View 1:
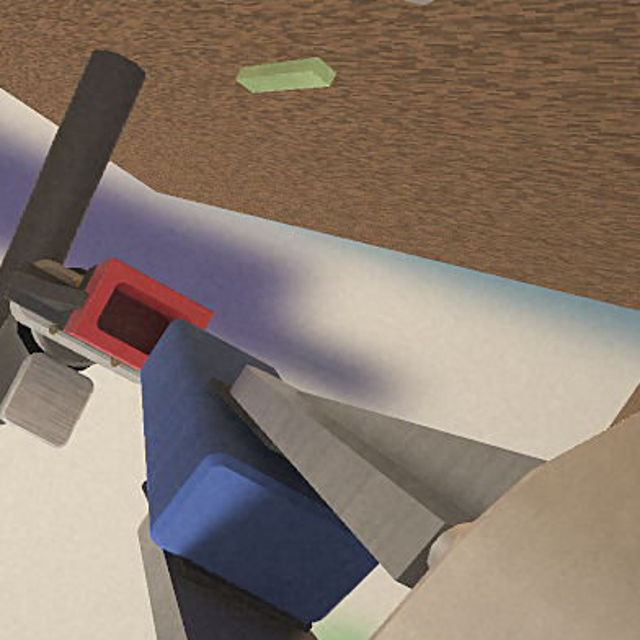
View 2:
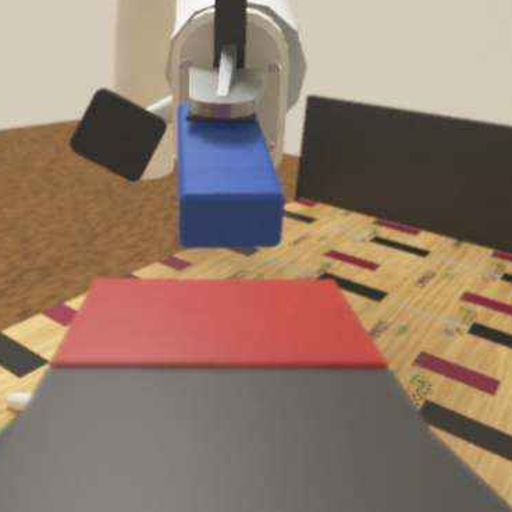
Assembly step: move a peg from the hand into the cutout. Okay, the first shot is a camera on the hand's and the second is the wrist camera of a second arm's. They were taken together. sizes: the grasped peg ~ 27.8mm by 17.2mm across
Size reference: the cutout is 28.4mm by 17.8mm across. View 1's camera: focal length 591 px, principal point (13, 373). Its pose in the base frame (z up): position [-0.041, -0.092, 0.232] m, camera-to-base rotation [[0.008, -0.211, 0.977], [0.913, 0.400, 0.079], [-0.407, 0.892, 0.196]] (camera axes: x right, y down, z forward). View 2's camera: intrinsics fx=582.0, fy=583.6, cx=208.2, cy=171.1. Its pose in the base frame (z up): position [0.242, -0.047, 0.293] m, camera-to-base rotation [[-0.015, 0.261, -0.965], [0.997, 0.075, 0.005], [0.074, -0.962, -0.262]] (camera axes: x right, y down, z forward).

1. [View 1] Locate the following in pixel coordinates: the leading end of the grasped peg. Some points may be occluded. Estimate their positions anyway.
(206, 372)
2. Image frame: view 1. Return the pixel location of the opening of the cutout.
(143, 322)
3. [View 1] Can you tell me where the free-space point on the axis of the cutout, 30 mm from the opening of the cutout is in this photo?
(169, 325)
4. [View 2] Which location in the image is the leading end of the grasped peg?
(231, 223)
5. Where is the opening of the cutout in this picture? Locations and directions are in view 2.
(213, 359)
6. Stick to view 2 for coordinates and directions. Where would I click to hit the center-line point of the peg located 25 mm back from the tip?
(224, 178)
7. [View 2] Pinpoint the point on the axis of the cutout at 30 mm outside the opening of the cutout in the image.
(211, 294)
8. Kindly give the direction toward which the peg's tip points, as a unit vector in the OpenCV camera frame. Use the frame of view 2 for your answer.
[0.06, 0.47, -0.88]
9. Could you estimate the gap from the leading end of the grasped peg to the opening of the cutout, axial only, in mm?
58.3 mm
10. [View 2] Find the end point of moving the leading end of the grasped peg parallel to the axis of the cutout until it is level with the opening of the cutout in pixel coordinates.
(248, 309)
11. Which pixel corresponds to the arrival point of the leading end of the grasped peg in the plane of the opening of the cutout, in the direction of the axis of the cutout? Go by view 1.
(145, 354)
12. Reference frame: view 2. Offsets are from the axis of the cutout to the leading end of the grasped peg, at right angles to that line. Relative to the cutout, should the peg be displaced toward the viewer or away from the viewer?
Away from the viewer
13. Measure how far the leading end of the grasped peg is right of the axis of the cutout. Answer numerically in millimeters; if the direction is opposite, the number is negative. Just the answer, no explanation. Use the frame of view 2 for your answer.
6.6
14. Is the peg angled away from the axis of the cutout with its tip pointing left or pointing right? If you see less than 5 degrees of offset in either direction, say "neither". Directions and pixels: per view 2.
neither
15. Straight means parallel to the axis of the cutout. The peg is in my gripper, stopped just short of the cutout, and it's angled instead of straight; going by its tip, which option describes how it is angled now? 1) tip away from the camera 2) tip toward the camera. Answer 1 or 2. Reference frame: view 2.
1
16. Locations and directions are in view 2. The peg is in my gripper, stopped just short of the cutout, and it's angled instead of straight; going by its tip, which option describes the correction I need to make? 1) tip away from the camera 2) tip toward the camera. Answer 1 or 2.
2
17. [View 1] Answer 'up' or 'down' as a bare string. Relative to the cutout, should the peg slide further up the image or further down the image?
up
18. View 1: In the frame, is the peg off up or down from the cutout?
down
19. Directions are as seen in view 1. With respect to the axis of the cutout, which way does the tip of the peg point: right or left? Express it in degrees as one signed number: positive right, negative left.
11
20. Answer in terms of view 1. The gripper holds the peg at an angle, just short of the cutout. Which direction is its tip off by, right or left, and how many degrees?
Right, 11 degrees
